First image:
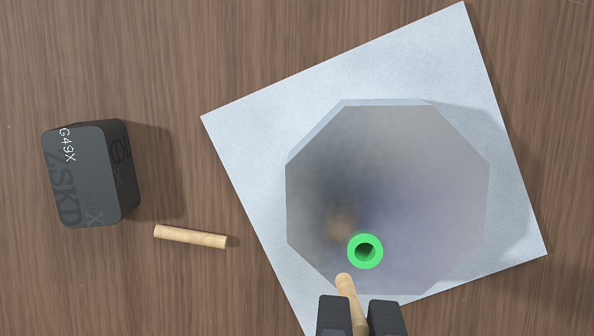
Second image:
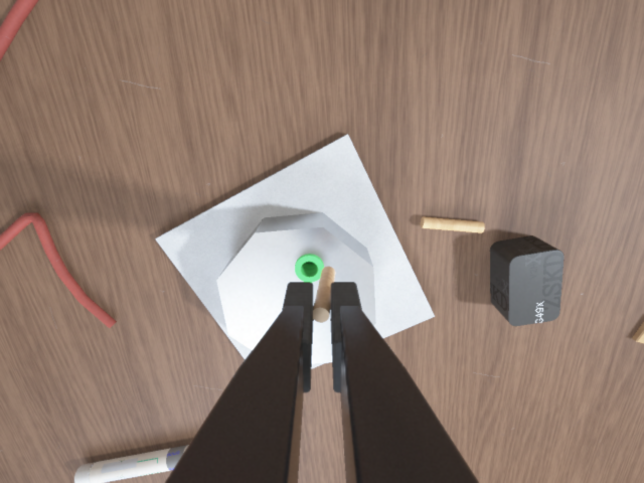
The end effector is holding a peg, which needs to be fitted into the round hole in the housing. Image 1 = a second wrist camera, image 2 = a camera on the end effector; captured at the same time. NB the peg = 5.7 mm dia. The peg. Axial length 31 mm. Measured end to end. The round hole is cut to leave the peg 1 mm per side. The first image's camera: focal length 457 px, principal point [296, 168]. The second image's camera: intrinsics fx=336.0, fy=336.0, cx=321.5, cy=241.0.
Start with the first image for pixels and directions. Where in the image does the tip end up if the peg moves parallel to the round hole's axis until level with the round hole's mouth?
[341, 262]
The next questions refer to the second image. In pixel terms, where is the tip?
[328, 272]
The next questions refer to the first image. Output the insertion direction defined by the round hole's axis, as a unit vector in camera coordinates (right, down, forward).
[0.05, -0.24, 0.97]
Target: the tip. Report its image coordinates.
[343, 280]
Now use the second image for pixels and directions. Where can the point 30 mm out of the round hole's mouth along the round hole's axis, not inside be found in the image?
[306, 304]
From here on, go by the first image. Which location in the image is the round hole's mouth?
[365, 252]
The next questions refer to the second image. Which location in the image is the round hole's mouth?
[309, 269]
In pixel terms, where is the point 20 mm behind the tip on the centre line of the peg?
[323, 297]
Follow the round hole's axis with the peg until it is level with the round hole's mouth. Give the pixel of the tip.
[327, 259]
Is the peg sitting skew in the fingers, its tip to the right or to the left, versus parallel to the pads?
right
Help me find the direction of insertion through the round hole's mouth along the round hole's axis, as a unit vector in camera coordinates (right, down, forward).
[0.00, -0.35, 0.94]
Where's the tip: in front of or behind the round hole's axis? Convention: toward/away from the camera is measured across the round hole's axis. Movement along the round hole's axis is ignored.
in front
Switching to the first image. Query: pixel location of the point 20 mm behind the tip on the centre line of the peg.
[353, 312]
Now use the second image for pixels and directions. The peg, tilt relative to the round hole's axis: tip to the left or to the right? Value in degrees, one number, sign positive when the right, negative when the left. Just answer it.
5.8
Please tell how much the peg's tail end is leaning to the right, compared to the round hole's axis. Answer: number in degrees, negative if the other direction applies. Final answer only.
-5.8
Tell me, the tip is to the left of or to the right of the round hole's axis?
right
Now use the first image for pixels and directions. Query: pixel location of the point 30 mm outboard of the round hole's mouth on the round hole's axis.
[374, 294]
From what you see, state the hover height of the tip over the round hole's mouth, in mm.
13.5
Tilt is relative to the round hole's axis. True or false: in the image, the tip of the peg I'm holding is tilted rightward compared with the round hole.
False
